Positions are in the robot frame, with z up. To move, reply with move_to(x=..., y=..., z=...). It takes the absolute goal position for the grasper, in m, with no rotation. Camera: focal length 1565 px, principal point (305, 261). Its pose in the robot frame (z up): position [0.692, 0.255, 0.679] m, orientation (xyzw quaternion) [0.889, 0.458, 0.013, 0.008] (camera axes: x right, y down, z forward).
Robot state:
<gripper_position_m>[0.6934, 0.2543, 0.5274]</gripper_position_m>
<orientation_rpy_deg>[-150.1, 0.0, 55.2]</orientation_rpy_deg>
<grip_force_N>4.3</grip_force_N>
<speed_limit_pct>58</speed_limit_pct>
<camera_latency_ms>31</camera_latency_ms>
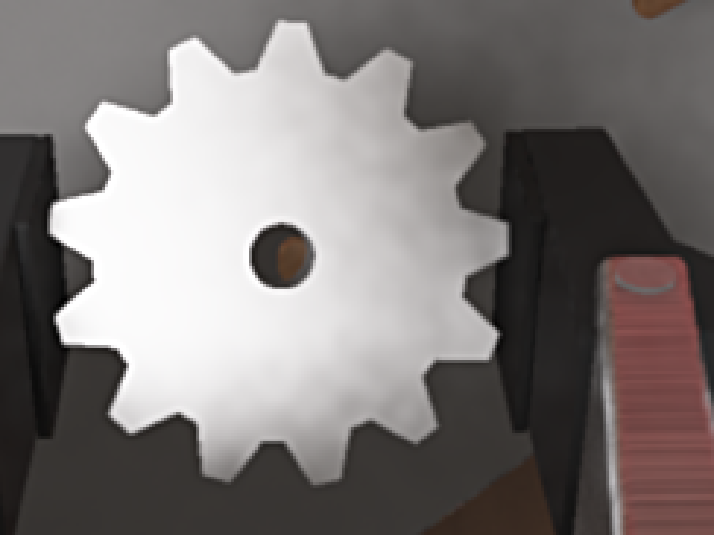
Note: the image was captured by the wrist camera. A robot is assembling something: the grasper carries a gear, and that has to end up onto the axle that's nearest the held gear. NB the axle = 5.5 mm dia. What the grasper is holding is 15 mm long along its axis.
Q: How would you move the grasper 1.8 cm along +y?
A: move_to(x=0.6934, y=0.2723, z=0.5274)

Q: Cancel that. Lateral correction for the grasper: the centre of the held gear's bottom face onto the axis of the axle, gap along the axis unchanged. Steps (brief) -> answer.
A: Now at [0.6934, 0.2543, 0.5274]
Move by [0.0034, 0.0011, 0.0000]
x: 0.6934 + 0.0034 = 0.6968
y: 0.2543 + 0.0011 = 0.2554
z: 0.5274 + 0.0000 = 0.5274
Answer: move_to(x=0.6968, y=0.2554, z=0.5274)
